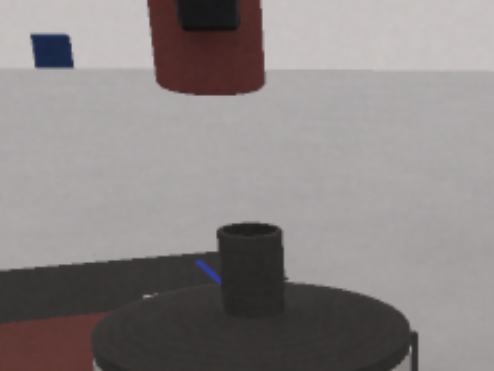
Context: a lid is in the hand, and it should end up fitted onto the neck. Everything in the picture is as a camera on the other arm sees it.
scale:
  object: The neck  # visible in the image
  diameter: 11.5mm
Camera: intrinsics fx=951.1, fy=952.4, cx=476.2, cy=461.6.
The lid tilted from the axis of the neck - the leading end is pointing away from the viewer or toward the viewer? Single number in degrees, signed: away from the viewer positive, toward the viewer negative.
7
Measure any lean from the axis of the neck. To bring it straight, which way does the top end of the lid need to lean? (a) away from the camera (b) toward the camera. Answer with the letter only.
a
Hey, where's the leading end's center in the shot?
(211, 83)
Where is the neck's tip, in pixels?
(249, 229)
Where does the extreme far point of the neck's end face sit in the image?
(248, 222)
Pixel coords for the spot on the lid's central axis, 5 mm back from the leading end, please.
(208, 51)
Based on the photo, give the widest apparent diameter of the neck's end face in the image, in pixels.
65 px
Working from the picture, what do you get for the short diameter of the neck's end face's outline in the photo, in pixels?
15 px
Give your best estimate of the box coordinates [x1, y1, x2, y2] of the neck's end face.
[216, 222, 282, 237]
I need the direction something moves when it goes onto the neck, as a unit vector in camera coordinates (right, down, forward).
[-0.04, 0.89, 0.45]
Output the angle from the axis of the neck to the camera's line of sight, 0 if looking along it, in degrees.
77°
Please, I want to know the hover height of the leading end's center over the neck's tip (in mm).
24.2 mm
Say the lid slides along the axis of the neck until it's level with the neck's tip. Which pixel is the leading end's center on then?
(222, 227)
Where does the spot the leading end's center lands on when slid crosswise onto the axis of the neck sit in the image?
(240, 85)
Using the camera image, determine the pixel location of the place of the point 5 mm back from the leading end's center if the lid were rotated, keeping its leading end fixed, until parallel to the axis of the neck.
(209, 51)
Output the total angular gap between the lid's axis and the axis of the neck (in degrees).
7°
